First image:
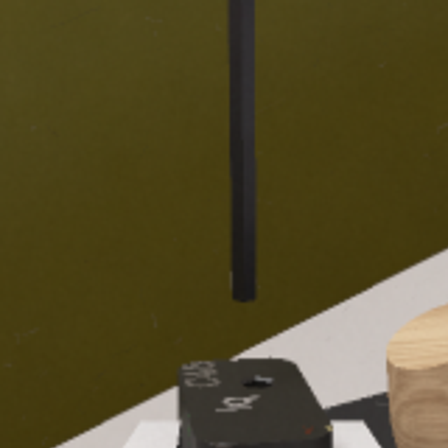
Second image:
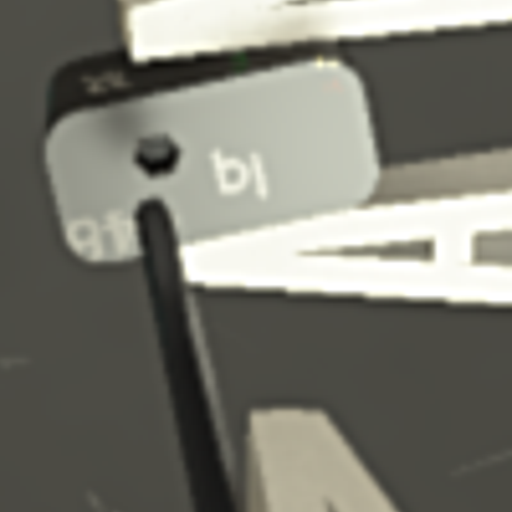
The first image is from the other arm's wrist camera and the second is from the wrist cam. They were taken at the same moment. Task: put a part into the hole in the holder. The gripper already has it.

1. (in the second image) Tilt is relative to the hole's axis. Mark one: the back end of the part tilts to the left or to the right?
right
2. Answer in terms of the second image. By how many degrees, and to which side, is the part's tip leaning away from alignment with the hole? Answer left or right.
3 degrees, left
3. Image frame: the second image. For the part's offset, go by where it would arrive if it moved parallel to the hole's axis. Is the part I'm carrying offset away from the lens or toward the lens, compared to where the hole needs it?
It's offset away from the lens.
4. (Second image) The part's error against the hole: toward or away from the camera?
Away
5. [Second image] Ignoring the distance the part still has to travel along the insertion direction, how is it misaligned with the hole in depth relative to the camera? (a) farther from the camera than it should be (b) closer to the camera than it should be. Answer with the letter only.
a
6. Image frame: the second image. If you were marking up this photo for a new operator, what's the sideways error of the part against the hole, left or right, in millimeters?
Left, 1.0 mm
